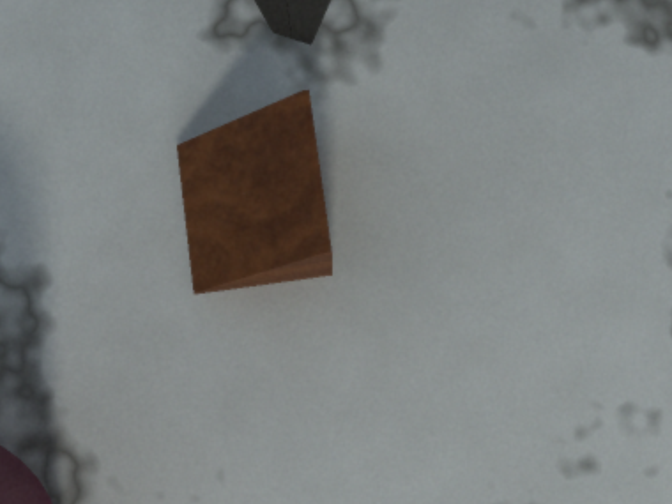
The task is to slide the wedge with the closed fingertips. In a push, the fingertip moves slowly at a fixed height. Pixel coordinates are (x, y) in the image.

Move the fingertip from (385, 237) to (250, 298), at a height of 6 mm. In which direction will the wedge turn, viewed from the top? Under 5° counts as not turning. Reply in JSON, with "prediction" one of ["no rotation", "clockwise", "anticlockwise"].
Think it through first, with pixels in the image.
In the image, it goes mostly left.
The center of mass is at (271, 197). Projected to the push's height, it's at (273, 204).
The push's line passes below the center of mass.
Pushing left, below the center of mass, turns it clockwise.
Answer: {"prediction": "clockwise"}
